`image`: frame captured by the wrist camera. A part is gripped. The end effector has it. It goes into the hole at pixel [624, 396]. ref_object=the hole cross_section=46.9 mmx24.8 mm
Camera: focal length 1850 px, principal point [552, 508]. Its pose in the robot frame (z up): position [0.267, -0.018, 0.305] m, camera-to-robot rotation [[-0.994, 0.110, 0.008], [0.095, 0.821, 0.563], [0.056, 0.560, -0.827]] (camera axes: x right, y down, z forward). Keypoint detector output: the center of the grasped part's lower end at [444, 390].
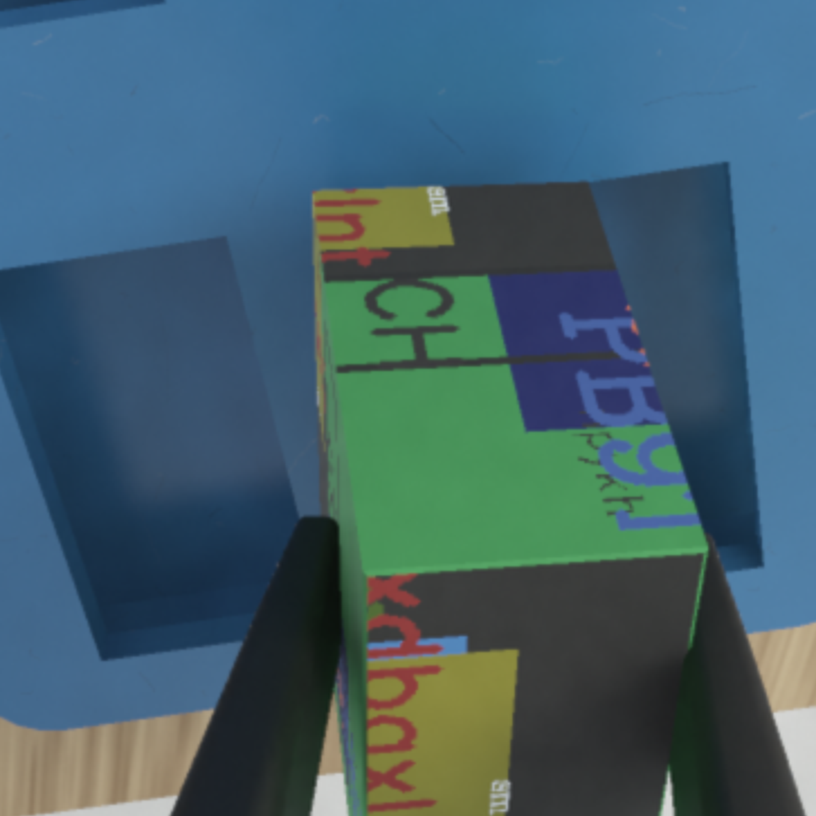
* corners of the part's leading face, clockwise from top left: [312, 188], [587, 179], [552, 555], [321, 571]
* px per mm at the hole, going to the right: 10.0
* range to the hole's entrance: 18.5 cm
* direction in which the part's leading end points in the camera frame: [-0.17, -0.68, 0.72]
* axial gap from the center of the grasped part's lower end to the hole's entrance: 5.0 mm
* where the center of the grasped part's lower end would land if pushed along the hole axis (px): [443, 364]
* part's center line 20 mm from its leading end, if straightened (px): [445, 507]
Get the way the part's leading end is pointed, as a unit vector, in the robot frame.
[0.10, -0.17, -0.98]
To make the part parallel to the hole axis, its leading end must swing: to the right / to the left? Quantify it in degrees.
5.7° right
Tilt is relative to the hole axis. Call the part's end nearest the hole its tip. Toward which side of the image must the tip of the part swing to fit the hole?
Right
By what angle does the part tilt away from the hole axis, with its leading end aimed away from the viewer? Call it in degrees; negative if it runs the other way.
-9.5
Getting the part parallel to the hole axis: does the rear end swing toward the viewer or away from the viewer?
toward
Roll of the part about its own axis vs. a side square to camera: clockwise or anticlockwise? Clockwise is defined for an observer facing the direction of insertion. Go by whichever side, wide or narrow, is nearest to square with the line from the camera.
clockwise
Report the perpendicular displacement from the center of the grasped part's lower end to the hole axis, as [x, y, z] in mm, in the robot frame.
[-17.3, 5.9, 0.0]
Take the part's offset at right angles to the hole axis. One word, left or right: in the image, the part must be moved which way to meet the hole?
right
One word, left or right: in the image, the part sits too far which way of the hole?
left
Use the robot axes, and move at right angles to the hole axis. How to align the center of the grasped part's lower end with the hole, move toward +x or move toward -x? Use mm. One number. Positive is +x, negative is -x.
-17.3
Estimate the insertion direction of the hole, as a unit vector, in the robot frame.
[0.00, 0.00, -1.00]
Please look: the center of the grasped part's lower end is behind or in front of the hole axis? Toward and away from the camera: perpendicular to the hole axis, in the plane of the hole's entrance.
in front
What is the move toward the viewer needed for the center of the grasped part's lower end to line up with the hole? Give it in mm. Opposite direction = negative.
-5.6
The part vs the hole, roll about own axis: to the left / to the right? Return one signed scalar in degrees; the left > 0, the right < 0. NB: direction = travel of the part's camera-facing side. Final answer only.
-10.6
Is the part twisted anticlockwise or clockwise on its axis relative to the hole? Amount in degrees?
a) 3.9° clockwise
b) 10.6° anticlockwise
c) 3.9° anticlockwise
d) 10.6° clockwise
d
